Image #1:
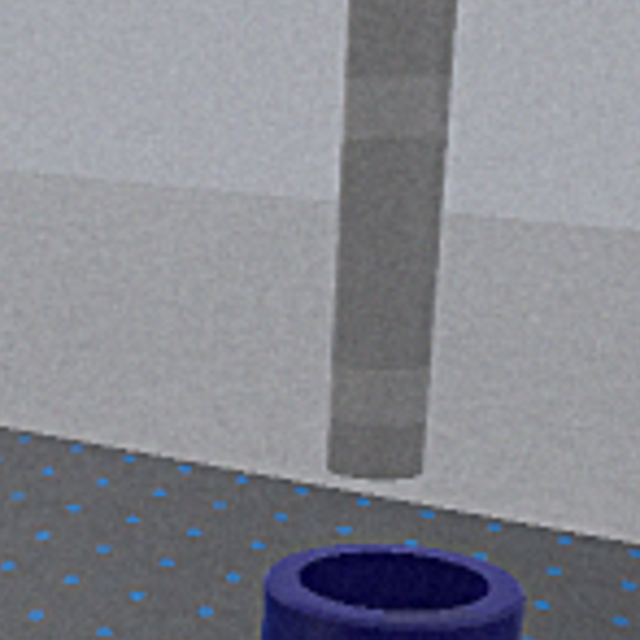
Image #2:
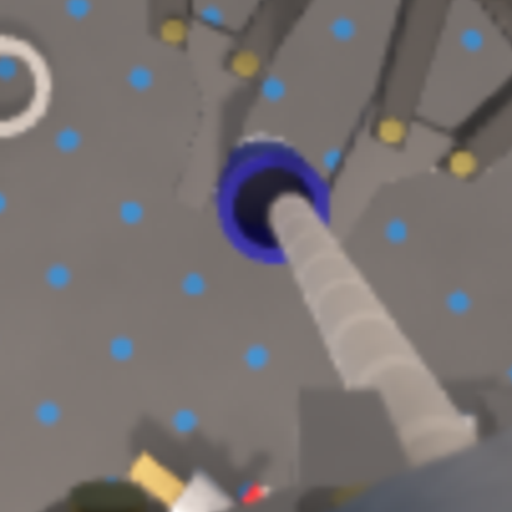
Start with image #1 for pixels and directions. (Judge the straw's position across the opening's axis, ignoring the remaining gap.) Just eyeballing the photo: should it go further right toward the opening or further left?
It should go further right.
